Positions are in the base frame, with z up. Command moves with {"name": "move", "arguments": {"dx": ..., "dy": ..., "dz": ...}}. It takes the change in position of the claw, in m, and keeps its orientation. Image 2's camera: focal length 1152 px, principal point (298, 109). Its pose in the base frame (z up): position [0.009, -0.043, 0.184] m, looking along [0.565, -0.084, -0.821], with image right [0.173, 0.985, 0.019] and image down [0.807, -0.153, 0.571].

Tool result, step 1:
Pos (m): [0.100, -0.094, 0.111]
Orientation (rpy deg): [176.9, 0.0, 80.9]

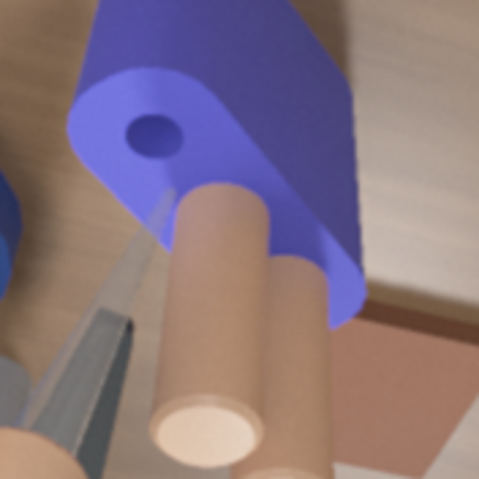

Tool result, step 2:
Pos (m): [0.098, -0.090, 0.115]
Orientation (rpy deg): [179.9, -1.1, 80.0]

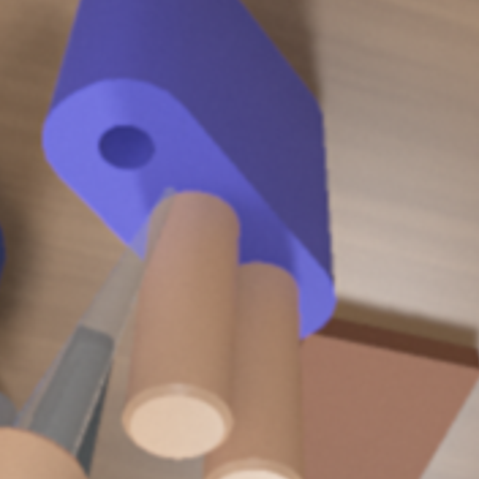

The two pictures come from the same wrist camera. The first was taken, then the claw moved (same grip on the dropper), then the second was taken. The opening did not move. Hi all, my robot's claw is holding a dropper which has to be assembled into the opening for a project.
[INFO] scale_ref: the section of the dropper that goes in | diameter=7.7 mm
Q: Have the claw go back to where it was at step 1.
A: {"name": "move", "arguments": {"dx": 0.002, "dy": -0.004, "dz": -0.004}}
